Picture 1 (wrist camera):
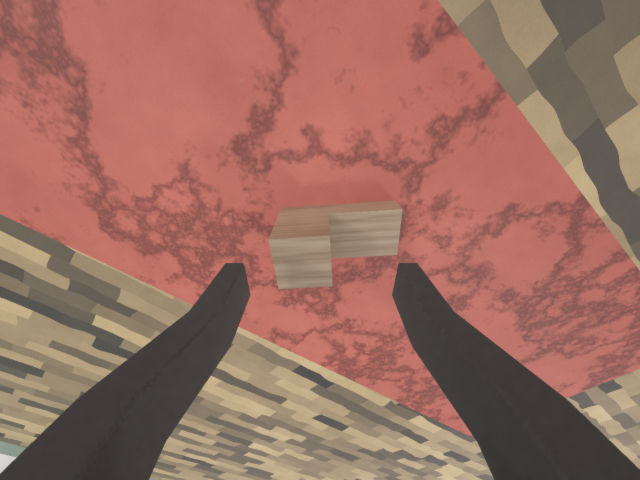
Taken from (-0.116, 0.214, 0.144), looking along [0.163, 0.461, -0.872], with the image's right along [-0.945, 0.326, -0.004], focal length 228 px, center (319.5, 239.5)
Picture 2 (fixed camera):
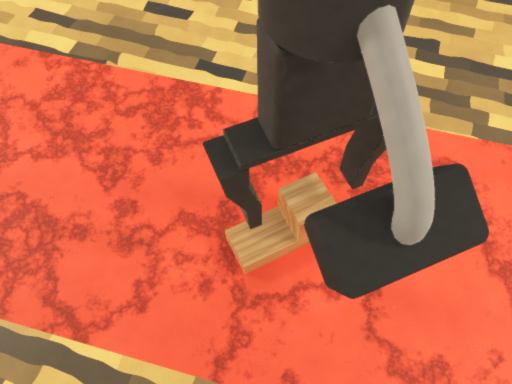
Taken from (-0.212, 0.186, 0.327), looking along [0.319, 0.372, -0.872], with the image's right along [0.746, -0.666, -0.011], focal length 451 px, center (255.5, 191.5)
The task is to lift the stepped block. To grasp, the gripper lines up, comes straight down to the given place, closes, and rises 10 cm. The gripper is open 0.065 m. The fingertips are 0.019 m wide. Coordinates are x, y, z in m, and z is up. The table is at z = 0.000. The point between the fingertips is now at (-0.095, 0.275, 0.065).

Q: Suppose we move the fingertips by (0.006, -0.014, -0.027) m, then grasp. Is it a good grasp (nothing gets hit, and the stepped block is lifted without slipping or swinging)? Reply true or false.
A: true
